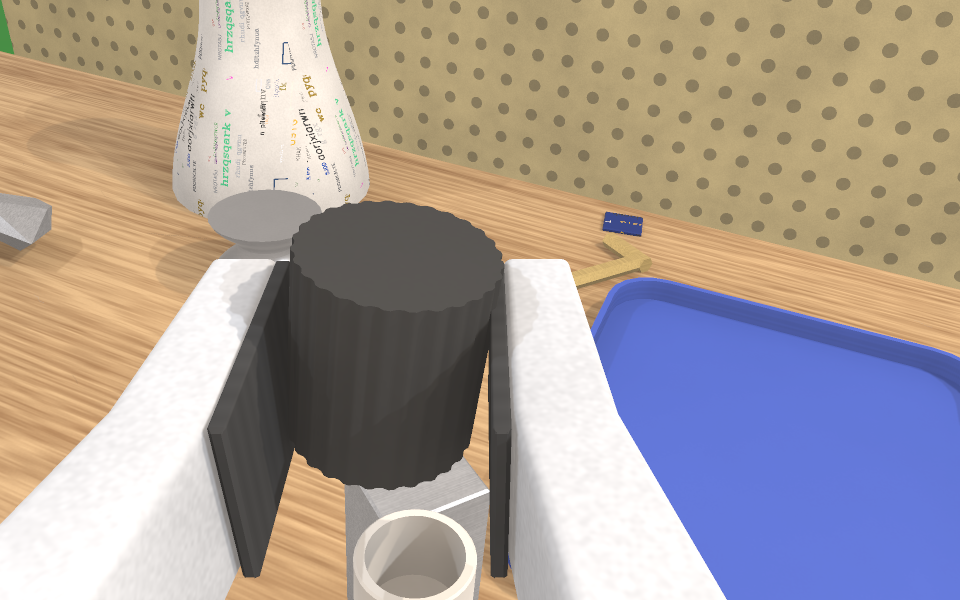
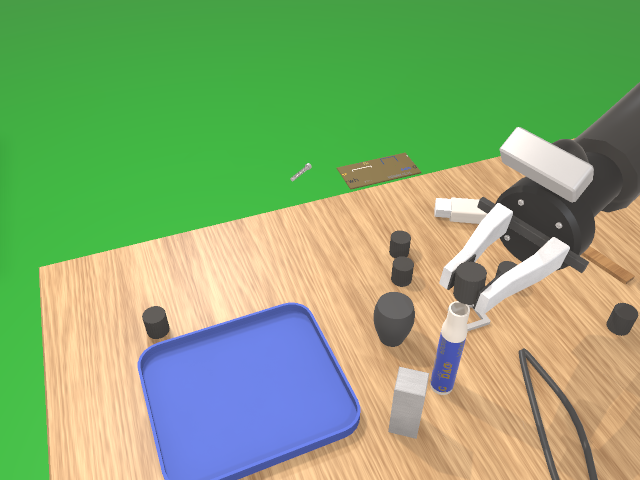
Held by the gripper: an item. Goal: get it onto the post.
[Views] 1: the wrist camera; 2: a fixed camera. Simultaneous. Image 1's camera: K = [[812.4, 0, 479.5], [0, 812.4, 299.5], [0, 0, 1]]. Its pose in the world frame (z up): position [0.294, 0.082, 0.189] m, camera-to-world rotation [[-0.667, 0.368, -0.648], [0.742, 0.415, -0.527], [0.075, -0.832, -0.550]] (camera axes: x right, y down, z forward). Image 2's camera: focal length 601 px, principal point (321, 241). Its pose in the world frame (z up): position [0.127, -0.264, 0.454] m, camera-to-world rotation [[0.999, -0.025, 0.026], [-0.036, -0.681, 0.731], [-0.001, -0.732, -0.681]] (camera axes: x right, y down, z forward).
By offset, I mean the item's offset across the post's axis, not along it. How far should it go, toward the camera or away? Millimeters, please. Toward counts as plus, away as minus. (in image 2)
-3.7 mm
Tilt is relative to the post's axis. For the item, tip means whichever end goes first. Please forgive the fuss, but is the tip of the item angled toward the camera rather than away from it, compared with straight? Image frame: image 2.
Yes
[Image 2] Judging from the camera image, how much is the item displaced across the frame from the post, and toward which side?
3.6 mm toward the right
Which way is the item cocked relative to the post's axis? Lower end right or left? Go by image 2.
right
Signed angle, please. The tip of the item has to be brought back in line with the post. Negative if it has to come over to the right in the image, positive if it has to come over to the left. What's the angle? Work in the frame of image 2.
3.7°
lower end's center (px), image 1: (380, 420)
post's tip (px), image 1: (415, 555)
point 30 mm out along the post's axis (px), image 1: (424, 373)
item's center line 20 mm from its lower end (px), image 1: (396, 276)
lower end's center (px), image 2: (468, 294)
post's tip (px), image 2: (459, 308)
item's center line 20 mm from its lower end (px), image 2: (470, 274)
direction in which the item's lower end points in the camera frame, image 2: [0.05, 0.77, 0.64]
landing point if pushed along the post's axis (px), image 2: (463, 313)
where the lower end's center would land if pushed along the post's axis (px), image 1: (379, 542)
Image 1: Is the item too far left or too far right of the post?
left
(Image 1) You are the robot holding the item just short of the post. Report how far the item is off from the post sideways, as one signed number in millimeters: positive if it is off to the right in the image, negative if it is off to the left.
-4.7 mm
